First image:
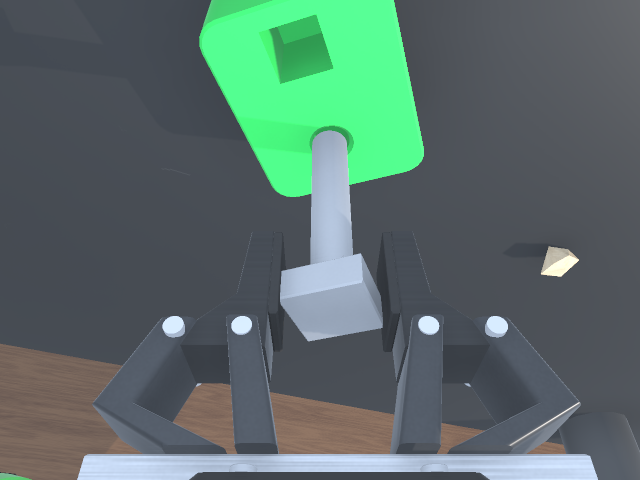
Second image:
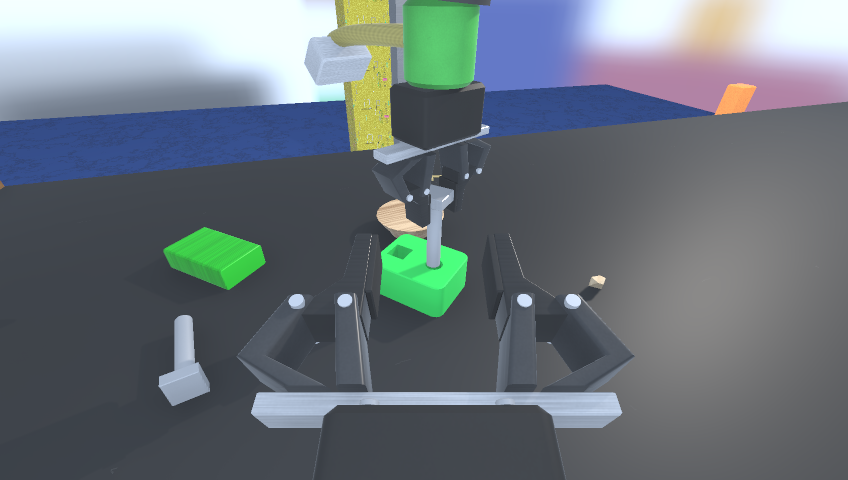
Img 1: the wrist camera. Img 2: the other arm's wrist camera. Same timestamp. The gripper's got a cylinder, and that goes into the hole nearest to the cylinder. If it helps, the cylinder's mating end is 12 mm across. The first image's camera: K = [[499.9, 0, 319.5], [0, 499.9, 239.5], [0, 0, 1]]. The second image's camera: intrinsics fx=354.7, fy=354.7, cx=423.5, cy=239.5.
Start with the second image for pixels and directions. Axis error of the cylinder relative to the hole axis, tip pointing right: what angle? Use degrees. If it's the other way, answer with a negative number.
0
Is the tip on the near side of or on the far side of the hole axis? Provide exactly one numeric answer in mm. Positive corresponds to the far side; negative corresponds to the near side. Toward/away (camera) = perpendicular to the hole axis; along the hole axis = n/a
-0.3
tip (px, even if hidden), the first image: [329, 142]
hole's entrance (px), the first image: [331, 143]
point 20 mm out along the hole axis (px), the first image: [332, 182]
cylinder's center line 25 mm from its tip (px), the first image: [330, 192]
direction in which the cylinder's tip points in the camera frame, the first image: [0.00, -0.75, 0.66]
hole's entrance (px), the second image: [434, 264]
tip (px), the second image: [433, 264]
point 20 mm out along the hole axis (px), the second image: [434, 245]
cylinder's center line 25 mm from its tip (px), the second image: [433, 240]
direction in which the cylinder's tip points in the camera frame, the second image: [-0.01, 0.83, 0.56]
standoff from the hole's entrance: 0.1 mm
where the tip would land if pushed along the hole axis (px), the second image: [433, 264]
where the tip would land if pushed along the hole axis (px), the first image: [329, 142]
